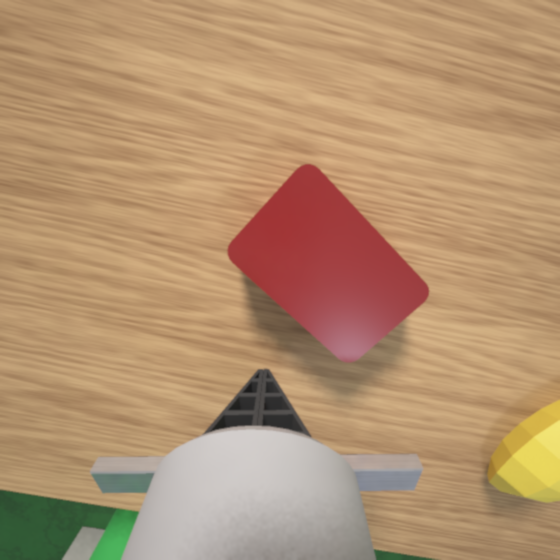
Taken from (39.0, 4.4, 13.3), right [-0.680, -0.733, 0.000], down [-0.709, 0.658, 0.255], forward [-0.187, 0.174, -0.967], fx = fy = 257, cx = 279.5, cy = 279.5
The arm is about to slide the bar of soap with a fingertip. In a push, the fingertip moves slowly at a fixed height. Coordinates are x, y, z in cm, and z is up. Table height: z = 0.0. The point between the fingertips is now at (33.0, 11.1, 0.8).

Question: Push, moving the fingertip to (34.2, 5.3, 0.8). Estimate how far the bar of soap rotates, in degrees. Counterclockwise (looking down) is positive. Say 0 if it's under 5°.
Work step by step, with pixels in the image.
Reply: The push goes from (264, 377) to (329, 296).
In the image, it goes mostly up.
The center of mass is at (325, 267).
The push's line passes right of the center of mass.
Pushing up, right of the center of mass, turns it counterclockwise.
Answer: 22
